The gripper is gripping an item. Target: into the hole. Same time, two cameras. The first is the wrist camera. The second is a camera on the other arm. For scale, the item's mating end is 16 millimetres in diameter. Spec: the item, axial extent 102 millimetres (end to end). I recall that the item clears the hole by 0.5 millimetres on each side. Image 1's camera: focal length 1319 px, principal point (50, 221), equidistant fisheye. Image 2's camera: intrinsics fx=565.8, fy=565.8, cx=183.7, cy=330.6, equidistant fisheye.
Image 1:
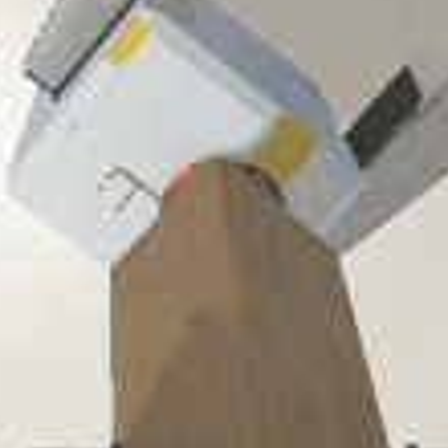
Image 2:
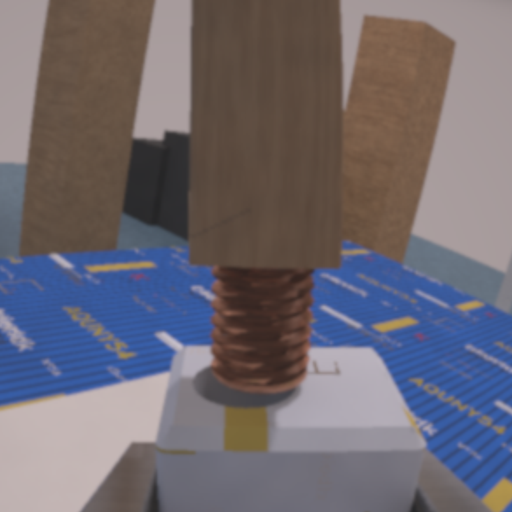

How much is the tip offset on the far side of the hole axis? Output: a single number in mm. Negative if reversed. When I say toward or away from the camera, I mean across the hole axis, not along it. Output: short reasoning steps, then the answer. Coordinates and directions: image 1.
Image 1: tip at (215, 211), hole at (227, 218)
Image 2: tip at (259, 372), hole at (244, 382)
Let g be the gap along the axis, d the offset away from image 1's camera, and s the offset to the right in image 1
s ≈ -1.4 mm
In image 1 it looks -1.2 mm out along the axis: 0.33 g + 0.94 d + 0.01 s = -1.2
In image 2 it looks 1.7 mm out along the axis: 0.89 g + 0.29 d - 0.36 s = 1.7
Solving: g = 2.0 mm, d = -2.0 mm
Answer: -2.0
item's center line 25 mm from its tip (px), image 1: (226, 281)
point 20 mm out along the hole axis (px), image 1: (236, 272)
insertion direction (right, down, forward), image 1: [0.07, -0.33, 0.94]
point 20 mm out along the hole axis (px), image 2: (247, 262)
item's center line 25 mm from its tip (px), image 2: (264, 217)
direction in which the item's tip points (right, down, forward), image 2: [0.02, 0.92, 0.38]
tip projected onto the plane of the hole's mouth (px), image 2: (259, 383)
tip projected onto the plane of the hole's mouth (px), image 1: (215, 207)
